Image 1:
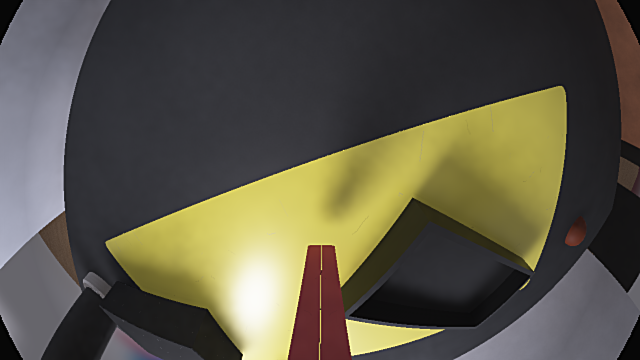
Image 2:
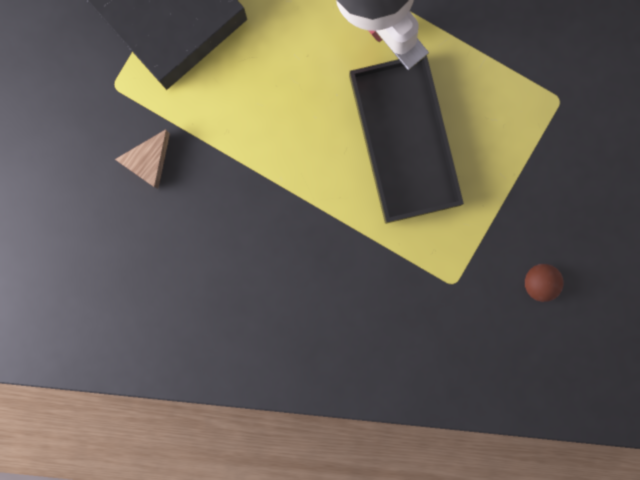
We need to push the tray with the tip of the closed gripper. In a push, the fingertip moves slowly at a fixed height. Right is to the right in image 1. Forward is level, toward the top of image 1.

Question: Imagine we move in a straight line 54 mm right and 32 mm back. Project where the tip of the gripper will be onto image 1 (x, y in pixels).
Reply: (411, 283)

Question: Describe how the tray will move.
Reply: It slides along with almost no turn.
